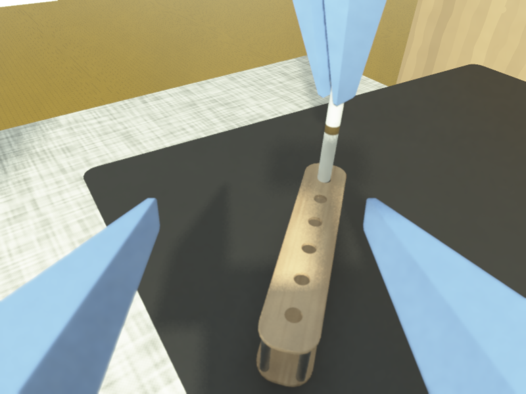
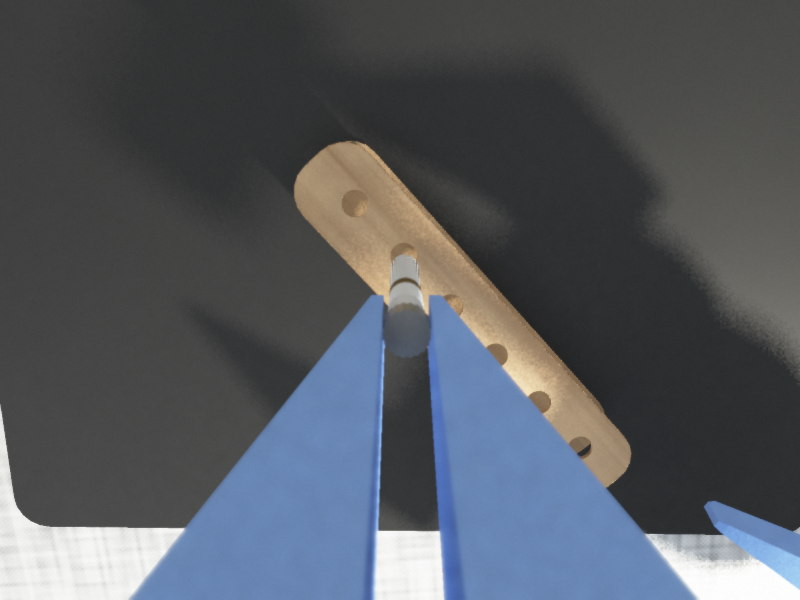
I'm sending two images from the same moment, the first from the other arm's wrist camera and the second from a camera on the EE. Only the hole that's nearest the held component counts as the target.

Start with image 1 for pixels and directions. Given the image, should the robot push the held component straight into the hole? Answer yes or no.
Yes. It's lined up and straight, so slide it straight in.
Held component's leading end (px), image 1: [323, 179]
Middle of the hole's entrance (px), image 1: [320, 198]
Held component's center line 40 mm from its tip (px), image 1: [332, 123]
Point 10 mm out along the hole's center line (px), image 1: [322, 187]
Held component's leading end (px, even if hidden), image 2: [404, 267]
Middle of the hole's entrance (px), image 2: [403, 256]
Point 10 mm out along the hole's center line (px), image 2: [403, 261]
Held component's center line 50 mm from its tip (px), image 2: [406, 308]
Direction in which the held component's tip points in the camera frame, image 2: [0.00, -0.25, 0.97]
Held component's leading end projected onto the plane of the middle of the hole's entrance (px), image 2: [404, 257]
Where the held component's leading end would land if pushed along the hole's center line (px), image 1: [320, 199]
